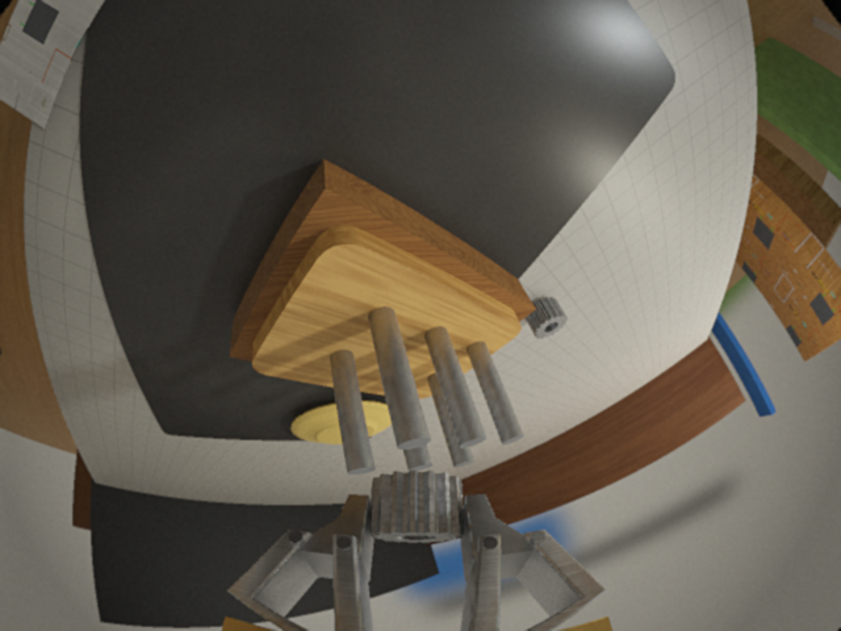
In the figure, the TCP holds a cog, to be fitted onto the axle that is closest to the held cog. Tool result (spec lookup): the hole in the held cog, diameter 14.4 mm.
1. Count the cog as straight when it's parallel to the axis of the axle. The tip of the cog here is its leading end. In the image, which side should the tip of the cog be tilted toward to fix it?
Left

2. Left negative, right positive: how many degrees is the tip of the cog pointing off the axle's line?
14°

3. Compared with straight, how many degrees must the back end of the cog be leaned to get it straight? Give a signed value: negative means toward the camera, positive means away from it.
+9°

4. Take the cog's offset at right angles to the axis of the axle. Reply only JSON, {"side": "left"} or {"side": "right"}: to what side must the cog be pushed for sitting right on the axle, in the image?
{"side": "right"}
